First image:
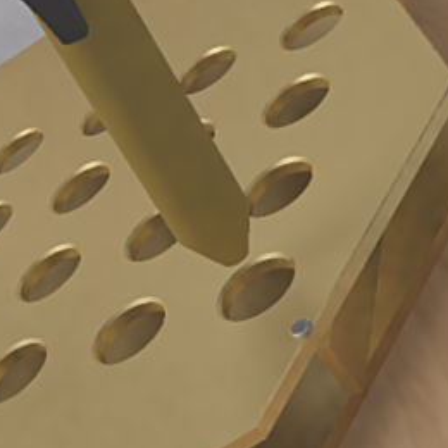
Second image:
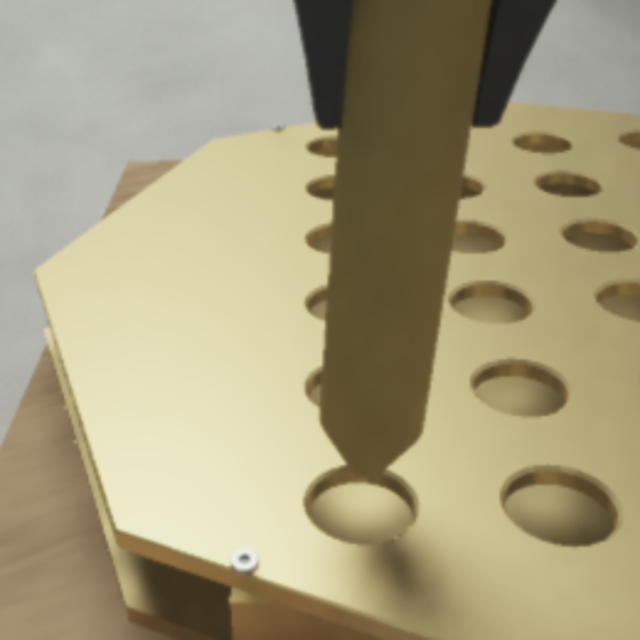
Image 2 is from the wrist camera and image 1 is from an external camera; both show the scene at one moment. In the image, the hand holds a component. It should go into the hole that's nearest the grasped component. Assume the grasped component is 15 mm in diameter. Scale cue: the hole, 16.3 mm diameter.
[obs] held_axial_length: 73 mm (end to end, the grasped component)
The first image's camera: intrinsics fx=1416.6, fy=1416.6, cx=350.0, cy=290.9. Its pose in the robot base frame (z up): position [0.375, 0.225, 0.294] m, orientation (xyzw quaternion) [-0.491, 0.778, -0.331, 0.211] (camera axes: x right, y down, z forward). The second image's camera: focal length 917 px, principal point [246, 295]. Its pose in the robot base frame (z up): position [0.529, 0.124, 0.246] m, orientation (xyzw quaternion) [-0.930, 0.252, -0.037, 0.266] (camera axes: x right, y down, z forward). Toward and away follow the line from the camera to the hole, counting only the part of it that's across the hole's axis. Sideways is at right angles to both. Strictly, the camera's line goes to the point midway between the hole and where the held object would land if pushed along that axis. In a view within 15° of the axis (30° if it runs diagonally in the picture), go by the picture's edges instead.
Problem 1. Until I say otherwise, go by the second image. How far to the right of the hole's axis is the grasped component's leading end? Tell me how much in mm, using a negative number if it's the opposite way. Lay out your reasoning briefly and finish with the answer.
Tip at [366, 463], hole at [360, 502]
Gap along the axis ≈ 7.7 mm
Pushed straight in, it lands at [365, 502]
Its miss has a component of 4.2 px to the right
Scale that way ≈ 6.64 px/mm
Offset = 4.2 / 6.64 = 0.6 mm
Answer: +0.6
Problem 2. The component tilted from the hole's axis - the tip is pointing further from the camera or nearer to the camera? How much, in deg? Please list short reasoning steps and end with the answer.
If it were straight, the component would be seen about 49° from end-on
It's seen about 45° from end-on
Its tail end leans 49 - 45 = 4° nearer to the camera, so its tip points further from the camera
Answer: further, 4°
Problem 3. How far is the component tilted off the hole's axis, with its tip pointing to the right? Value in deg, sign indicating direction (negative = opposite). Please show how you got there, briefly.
Tip at [366, 463]
50 mm back along its center line: [400, 157]
If it were straight, that would be at [375, 143]
The difference has a component of 24.7 px to the right
At about 8.54 px/mm, that's 24.7 / 8.54 = 2.9 mm
Its tail end leans asin(2.9 / 50) = 3° that way, so its tip points to the left
Answer: -3
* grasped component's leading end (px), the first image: [235, 256]
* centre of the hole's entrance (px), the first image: [255, 286]
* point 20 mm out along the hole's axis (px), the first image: [198, 213]
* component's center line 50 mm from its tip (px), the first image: [100, 36]
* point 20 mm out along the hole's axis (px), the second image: [363, 395]
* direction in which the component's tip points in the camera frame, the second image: [0.00, 0.82, 0.58]
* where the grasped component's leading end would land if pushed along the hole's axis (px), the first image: [256, 284]
